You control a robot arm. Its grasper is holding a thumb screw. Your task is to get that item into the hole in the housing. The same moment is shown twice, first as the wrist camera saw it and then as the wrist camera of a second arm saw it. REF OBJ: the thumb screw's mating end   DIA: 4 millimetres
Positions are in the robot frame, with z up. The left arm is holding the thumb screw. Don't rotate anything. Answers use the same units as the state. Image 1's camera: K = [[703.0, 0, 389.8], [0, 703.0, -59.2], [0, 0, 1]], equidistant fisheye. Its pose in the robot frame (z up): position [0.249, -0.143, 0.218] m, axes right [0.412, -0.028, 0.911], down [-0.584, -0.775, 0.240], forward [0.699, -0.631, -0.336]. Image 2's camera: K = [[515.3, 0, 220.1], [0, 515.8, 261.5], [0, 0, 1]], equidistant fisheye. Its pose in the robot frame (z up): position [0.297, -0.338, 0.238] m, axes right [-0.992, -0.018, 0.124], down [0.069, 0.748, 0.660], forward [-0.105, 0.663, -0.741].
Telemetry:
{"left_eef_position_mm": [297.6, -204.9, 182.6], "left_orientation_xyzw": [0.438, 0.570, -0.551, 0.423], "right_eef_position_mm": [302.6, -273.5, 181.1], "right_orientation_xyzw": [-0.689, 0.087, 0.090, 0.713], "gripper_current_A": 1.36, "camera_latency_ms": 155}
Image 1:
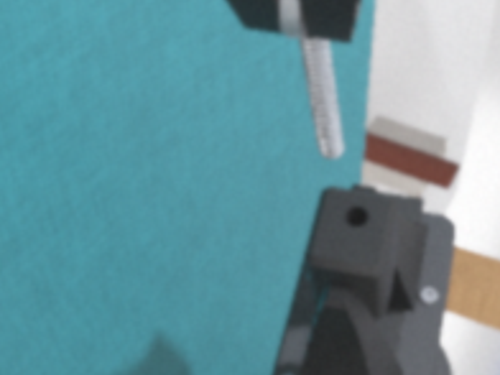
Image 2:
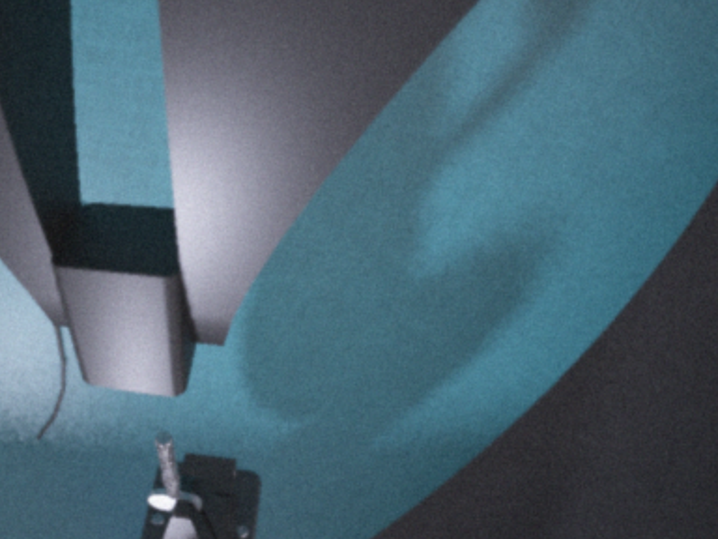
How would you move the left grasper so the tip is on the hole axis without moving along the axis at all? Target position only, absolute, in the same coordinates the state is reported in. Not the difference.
[301.8, -204.9, 184.0]
